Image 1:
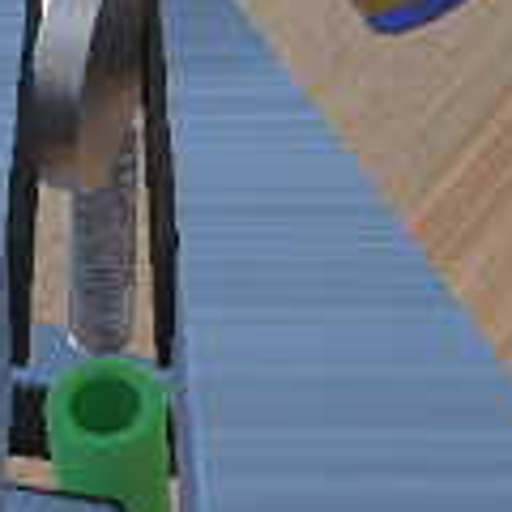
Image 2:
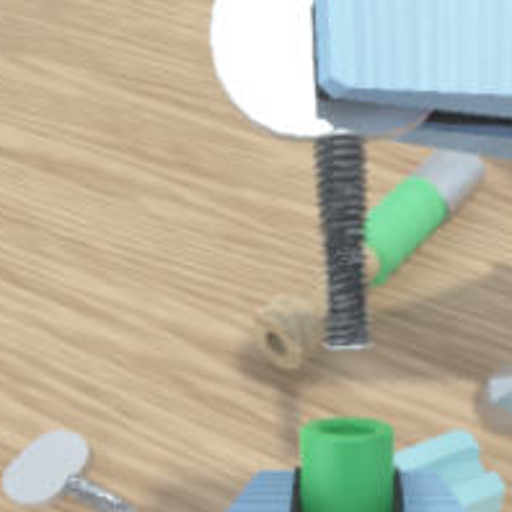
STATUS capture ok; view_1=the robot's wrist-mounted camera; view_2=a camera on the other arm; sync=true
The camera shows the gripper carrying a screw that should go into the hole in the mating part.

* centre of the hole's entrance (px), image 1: (104, 400)
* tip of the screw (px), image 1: (100, 332)
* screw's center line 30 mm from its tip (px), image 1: (102, 44)
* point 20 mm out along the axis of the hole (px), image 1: (90, 239)
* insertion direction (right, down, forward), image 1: [0.07, 0.82, 0.57]
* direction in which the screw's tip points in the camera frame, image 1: [0.00, 0.83, 0.55]
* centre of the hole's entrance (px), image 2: (347, 426)
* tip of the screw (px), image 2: (348, 347)
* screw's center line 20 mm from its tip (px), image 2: (340, 153)
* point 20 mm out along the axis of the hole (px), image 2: (347, 245)
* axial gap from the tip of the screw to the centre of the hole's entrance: 9 mm
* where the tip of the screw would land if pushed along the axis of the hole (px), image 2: (348, 426)
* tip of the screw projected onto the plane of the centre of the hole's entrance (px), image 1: (106, 402)
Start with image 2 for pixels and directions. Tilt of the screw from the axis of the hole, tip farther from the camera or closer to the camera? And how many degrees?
closer, 3°
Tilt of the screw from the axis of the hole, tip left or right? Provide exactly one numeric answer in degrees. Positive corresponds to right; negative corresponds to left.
+3
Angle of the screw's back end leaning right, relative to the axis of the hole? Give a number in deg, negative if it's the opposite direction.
-3
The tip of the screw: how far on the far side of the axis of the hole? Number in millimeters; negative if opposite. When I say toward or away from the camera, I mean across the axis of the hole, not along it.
0
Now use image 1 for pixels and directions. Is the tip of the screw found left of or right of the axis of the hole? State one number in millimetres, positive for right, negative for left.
0
